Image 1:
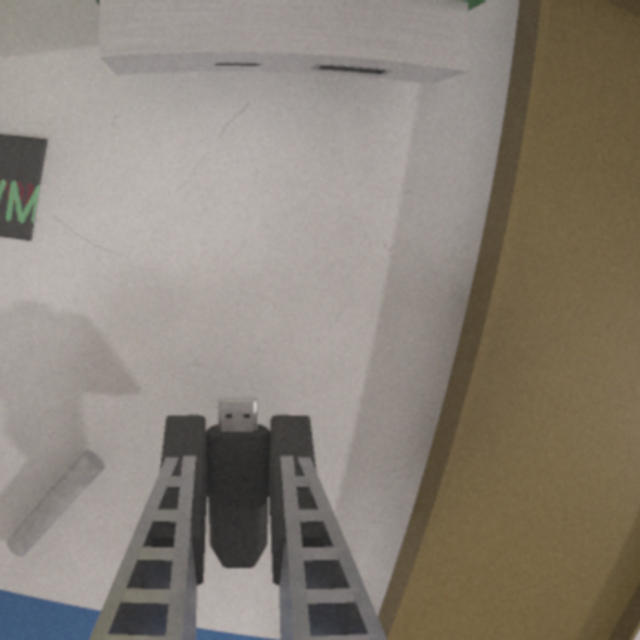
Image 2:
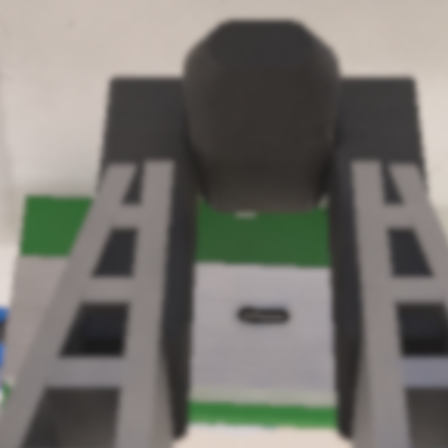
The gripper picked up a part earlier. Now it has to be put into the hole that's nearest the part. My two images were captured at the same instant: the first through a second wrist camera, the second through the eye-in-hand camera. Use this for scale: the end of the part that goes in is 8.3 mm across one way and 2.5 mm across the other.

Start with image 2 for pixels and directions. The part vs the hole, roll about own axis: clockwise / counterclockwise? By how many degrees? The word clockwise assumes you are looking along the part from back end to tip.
2° counterclockwise

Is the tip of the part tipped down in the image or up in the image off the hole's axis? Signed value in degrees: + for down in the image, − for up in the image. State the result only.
0

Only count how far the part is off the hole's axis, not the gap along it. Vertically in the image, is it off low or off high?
Low

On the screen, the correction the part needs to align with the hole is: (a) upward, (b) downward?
(a) upward
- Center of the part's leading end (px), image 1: (237, 398)
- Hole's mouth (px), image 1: (237, 64)
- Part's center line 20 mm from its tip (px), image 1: (238, 484)
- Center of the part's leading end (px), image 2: (263, 203)
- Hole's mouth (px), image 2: (263, 315)
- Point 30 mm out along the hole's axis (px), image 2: (263, 265)
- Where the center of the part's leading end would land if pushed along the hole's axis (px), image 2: (263, 334)
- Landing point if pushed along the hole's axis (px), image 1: (237, 61)
